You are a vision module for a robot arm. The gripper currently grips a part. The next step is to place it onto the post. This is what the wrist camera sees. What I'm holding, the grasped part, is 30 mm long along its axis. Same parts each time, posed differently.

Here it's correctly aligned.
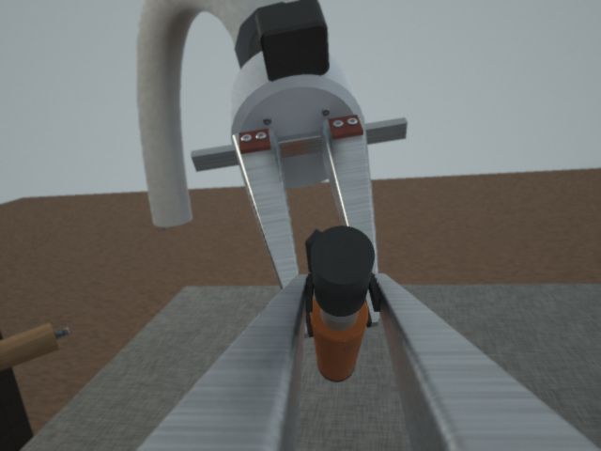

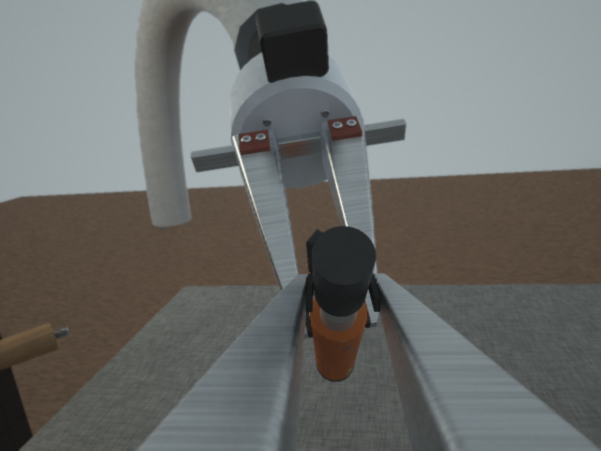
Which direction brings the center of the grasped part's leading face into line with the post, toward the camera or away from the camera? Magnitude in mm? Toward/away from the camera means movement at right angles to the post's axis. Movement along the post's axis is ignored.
0.2 mm away
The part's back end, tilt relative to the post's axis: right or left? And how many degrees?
1 deg right
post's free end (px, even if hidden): (339, 300)
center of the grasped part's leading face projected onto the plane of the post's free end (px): (339, 300)
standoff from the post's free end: 10.0 mm

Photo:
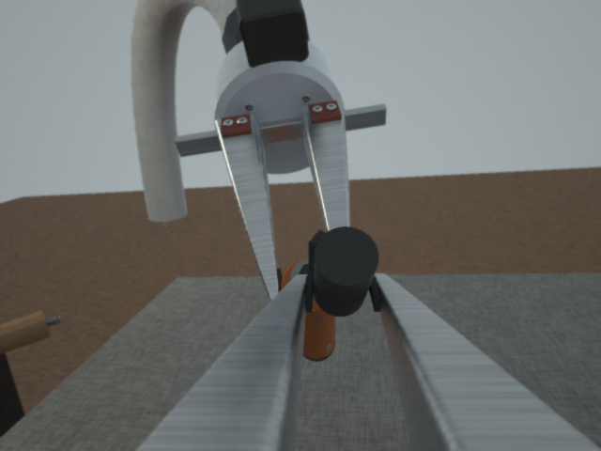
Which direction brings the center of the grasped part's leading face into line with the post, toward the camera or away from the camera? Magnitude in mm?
11.8 mm away
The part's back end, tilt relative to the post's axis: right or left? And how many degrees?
3 deg right
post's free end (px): (307, 269)
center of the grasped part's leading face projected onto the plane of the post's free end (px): (338, 299)
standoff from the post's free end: 8.5 mm

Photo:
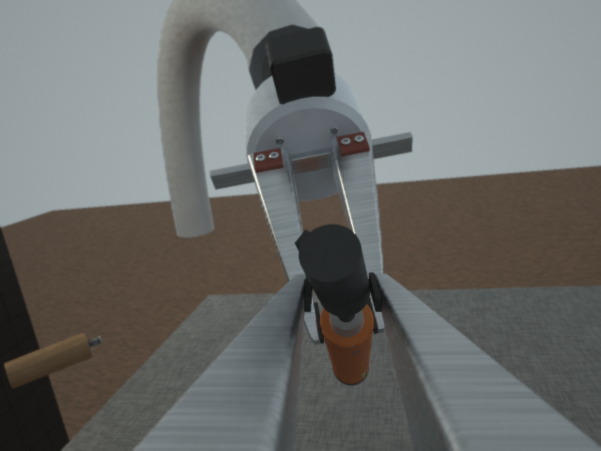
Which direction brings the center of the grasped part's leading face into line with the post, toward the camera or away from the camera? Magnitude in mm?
1.9 mm away
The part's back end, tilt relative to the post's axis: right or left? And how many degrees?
6 deg left
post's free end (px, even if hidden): (345, 308)
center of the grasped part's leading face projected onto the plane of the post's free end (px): (345, 313)
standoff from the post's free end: 24.4 mm

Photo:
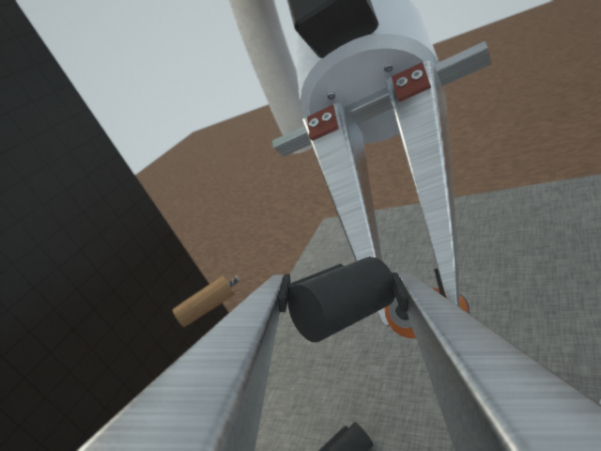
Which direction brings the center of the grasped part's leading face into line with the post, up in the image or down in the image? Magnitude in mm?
9.5 mm down
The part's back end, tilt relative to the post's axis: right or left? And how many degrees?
26 deg left
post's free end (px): (401, 310)
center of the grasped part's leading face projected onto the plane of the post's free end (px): (396, 285)
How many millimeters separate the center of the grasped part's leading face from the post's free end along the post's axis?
Unclear from nearly end-on: roughly 12 to 29 mm. A side view would settle it.

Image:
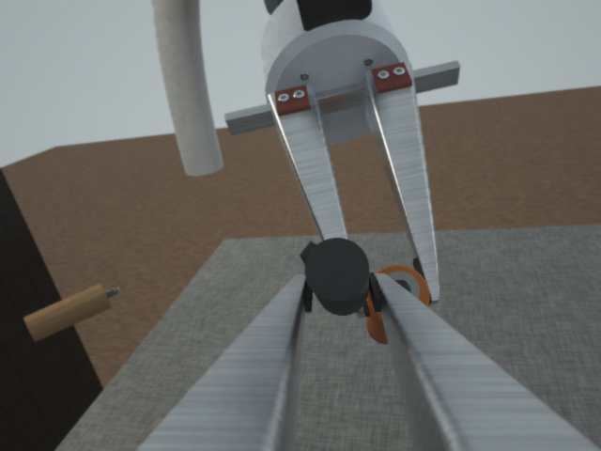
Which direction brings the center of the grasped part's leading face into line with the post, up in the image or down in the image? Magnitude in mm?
0.6 mm up
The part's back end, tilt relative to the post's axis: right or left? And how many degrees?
0 deg
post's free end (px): (401, 286)
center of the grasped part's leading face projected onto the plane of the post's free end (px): (342, 289)
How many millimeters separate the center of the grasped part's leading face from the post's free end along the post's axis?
Unclear from nearly end-on: roughly 0 to 4 mm. A side view would settle it.

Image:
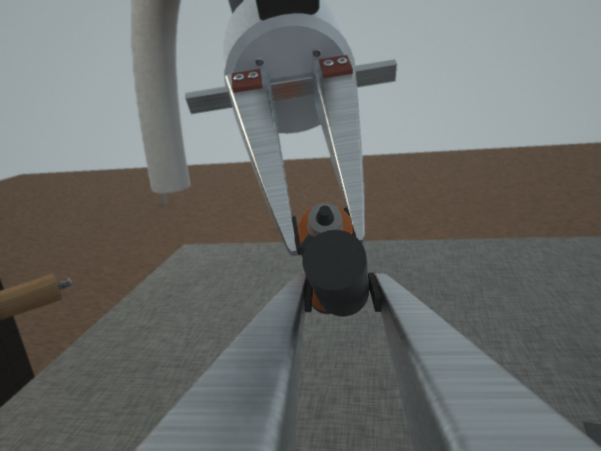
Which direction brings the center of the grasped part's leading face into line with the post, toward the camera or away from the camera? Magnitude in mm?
31.3 mm away
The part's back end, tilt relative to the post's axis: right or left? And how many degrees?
6 deg left
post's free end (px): (324, 210)
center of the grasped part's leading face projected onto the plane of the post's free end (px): (342, 293)
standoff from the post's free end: 3.4 mm

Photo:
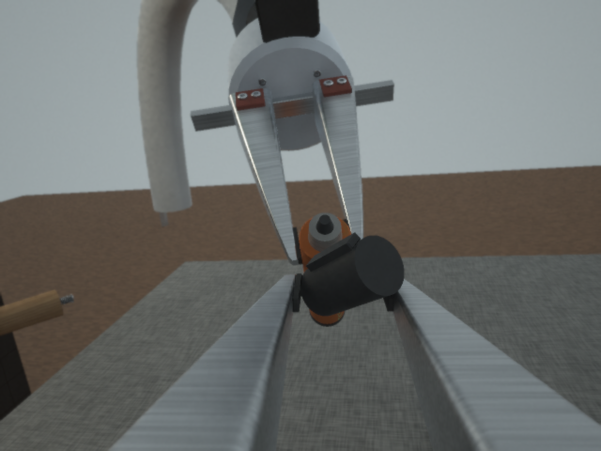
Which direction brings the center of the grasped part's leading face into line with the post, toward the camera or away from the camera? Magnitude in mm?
31.7 mm away
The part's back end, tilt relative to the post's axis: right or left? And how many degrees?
33 deg right
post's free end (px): (324, 219)
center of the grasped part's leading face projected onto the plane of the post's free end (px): (322, 299)
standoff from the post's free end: 9.5 mm
